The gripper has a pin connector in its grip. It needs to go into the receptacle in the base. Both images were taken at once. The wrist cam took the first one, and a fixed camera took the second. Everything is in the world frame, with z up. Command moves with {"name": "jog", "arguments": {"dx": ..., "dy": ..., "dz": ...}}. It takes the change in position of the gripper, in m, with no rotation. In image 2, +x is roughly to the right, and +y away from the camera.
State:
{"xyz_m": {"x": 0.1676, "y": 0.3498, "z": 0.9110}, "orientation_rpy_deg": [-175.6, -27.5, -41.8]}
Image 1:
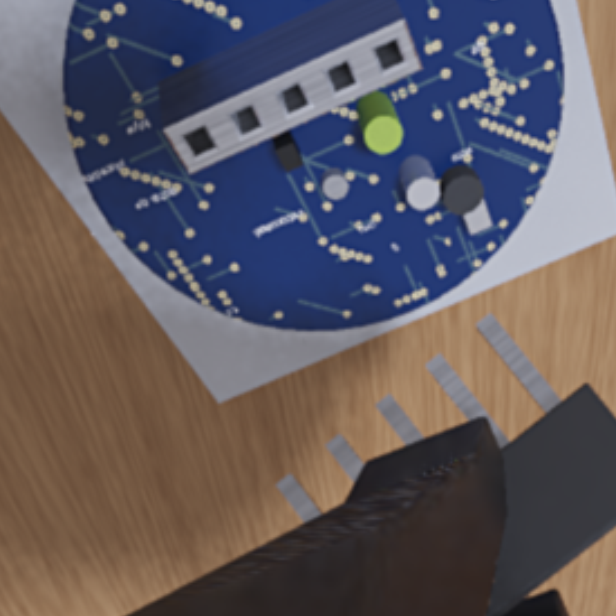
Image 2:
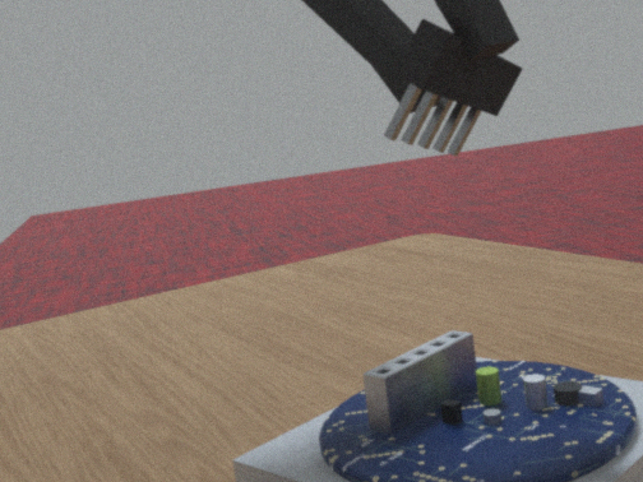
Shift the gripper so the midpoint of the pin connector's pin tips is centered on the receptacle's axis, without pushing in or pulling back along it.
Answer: {"name": "jog", "arguments": {"dx": -0.0072, "dy": 0.0076, "dz": 0.0000}}

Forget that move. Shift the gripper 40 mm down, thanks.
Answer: {"name": "jog", "arguments": {"dx": 0.0000, "dy": 0.0000, "dz": -0.0400}}
